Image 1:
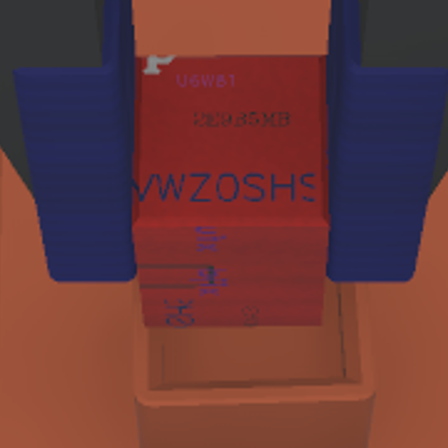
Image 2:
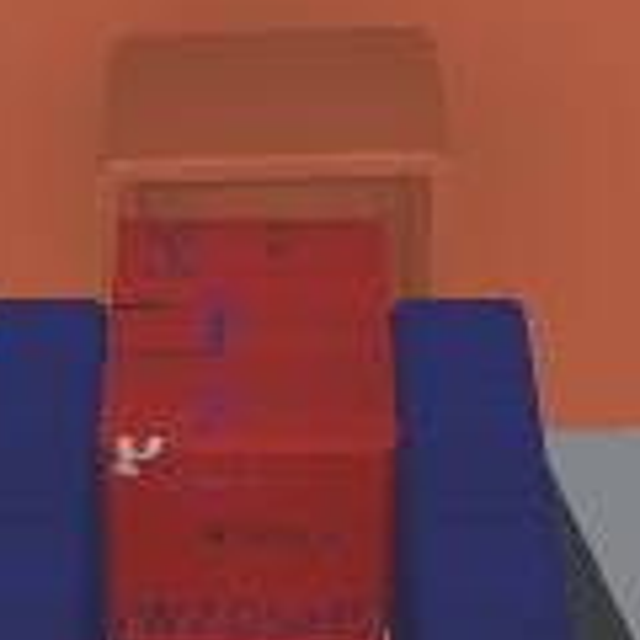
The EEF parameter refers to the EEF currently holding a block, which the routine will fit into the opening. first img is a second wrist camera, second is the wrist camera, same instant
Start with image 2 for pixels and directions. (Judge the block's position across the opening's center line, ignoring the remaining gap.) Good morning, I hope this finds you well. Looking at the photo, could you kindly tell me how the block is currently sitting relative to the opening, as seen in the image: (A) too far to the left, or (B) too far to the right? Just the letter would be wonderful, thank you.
A
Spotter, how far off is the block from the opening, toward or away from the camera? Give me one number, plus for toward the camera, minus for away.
+2 mm
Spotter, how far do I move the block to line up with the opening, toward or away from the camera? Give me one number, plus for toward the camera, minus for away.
-2 mm
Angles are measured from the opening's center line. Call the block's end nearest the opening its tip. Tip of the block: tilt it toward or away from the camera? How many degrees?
Away, 3°
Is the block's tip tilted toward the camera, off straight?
Yes.
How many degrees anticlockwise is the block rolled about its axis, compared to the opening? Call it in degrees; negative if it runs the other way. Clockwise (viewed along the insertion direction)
-2
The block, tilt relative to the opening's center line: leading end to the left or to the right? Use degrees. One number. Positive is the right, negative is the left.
0
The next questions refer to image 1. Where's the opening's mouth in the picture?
(251, 291)
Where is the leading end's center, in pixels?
(232, 248)
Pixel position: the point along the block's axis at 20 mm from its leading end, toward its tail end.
(230, 156)
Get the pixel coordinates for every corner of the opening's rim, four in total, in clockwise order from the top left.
(159, 215), (335, 210), (346, 371), (163, 376)
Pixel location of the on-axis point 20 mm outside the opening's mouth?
(252, 194)
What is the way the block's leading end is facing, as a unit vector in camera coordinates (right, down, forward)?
[0.02, 0.44, 0.90]
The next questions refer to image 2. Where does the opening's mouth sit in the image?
(278, 310)
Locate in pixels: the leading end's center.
(251, 320)
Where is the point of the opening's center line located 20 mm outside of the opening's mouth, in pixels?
(280, 484)
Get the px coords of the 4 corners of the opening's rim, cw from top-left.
(139, 201), (409, 193), (408, 414), (155, 421)
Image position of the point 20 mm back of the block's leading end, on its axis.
(248, 514)
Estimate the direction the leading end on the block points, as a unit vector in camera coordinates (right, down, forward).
[0.02, -0.63, 0.78]
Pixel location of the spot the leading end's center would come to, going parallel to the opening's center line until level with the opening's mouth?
(251, 282)
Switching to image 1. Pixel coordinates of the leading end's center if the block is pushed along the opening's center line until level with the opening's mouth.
(232, 271)
